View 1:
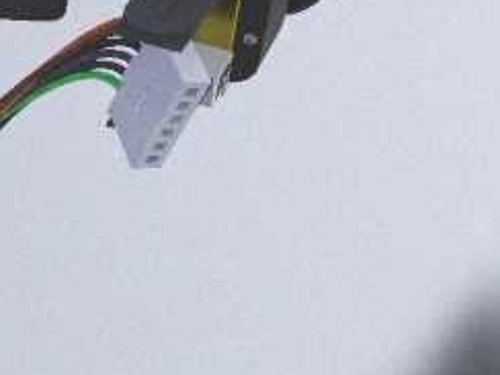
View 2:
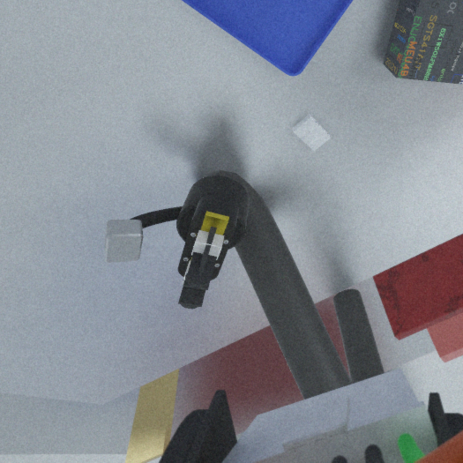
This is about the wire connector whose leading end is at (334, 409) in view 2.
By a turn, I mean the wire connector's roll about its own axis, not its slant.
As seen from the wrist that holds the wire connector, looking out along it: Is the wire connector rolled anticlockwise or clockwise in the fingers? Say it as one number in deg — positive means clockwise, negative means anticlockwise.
-17
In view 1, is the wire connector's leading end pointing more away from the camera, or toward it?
toward
